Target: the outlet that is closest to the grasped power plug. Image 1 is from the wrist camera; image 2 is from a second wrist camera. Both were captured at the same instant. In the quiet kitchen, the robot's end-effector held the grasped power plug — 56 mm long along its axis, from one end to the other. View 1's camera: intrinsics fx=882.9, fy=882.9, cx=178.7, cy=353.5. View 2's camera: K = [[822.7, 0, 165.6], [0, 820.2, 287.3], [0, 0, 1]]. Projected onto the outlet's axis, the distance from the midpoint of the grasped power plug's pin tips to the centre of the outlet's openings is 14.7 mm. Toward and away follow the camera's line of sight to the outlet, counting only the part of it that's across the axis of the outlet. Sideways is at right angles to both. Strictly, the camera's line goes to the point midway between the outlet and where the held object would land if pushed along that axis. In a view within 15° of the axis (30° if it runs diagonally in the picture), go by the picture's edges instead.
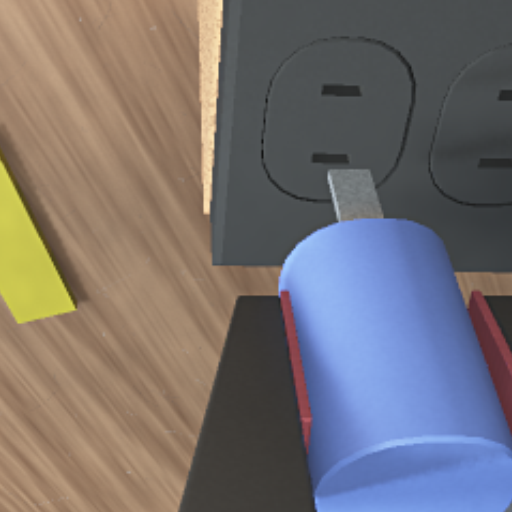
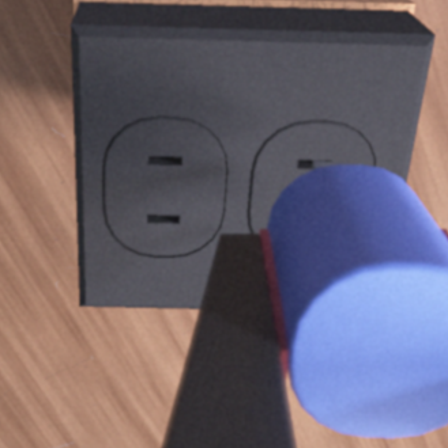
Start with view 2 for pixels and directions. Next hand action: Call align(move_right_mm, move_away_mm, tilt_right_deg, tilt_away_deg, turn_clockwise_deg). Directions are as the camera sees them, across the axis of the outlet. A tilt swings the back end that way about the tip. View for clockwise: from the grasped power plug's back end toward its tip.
align(-2.6, 5.3, 0, 6, 2)
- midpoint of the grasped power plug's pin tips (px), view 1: (342, 203)
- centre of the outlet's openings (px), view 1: (336, 125)
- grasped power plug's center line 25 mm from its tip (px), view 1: (370, 315)
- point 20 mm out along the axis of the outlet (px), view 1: (352, 191)
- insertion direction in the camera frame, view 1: [0.01, -0.69, 0.73]
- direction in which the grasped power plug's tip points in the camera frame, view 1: [-0.04, -0.75, 0.66]
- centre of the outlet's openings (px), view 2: (310, 194)
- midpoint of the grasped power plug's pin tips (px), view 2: (327, 198)
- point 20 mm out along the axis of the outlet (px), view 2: (328, 241)
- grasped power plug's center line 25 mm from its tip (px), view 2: (350, 254)
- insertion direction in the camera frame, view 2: [-0.01, -0.52, 0.86]
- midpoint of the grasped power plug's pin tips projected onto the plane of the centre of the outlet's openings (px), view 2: (314, 166)
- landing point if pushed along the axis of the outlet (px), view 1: (331, 156)
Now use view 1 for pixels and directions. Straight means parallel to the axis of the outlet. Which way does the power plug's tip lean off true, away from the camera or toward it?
Toward
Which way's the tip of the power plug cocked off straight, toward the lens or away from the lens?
Toward
